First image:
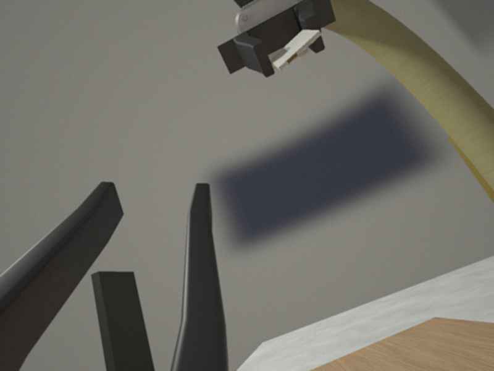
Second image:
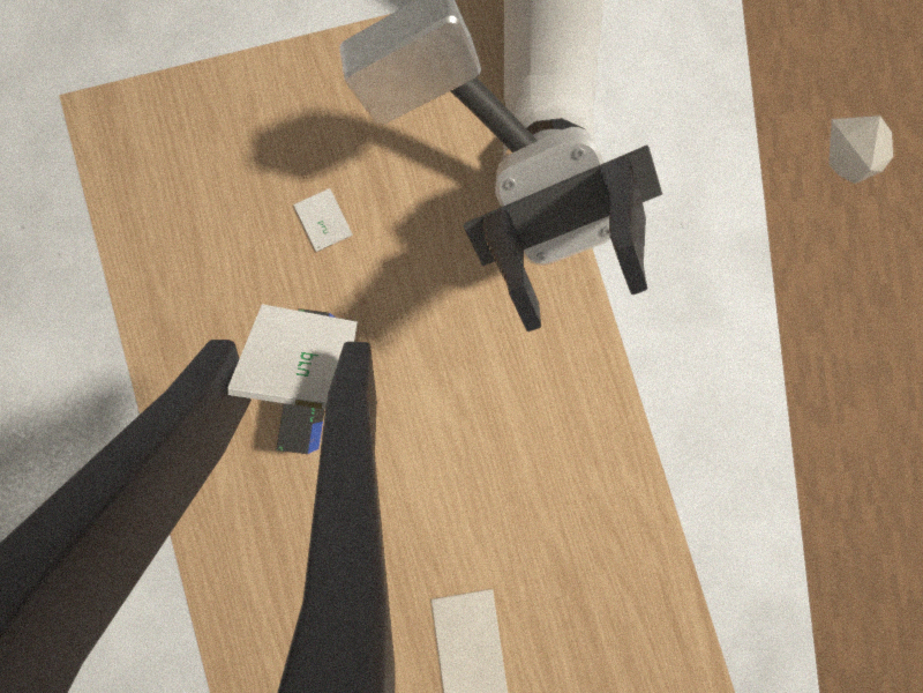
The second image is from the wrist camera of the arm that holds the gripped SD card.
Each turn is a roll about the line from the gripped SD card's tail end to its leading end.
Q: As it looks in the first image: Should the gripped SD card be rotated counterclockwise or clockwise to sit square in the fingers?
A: Clockwise
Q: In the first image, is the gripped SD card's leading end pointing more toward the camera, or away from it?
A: Toward
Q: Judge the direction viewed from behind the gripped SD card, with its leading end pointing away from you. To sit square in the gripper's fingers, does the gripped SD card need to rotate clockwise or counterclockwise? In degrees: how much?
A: 16 deg counterclockwise
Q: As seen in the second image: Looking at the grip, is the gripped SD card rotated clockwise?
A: Yes
